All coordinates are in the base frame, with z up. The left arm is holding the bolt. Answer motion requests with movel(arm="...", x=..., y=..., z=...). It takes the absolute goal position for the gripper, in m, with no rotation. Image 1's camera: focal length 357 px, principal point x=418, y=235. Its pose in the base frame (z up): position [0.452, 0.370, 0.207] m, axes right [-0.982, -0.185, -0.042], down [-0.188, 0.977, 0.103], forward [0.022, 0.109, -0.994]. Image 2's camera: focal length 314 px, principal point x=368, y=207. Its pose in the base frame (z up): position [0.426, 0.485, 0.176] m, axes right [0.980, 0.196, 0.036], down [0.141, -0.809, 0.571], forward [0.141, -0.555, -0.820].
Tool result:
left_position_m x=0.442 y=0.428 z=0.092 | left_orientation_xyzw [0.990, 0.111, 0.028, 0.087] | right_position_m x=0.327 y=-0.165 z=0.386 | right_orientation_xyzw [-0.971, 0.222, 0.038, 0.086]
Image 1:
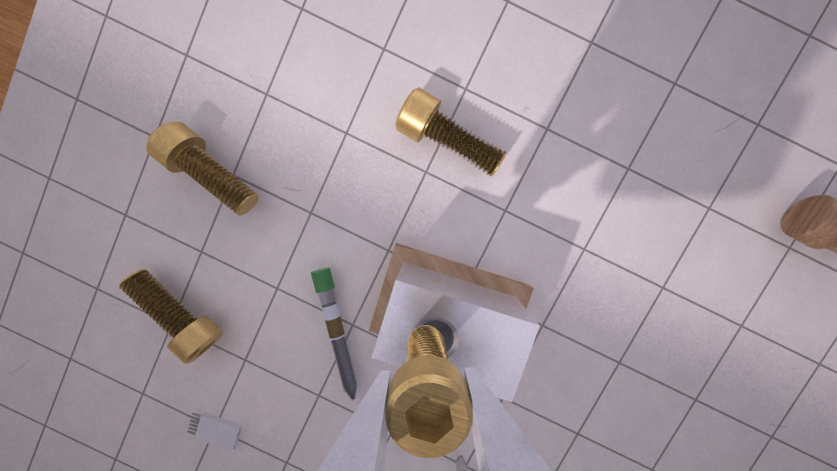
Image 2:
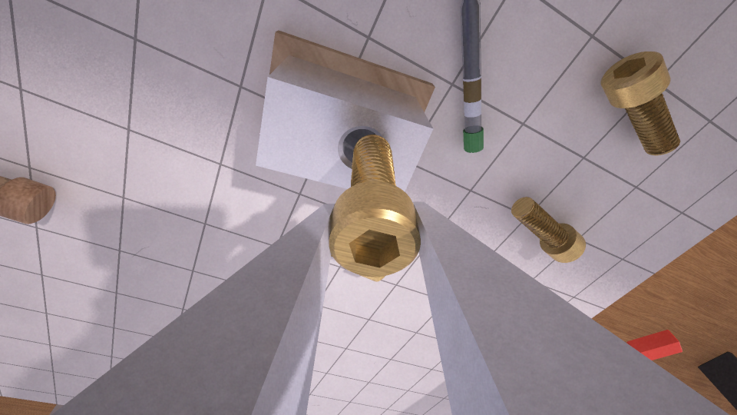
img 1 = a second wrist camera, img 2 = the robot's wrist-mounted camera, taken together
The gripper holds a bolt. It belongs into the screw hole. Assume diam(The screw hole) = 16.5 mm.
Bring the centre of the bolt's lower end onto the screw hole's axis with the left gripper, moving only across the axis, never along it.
movel(arm="left", x=0.438, y=0.427, z=0.092)

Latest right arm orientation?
[-0.971, 0.222, 0.038, 0.086]
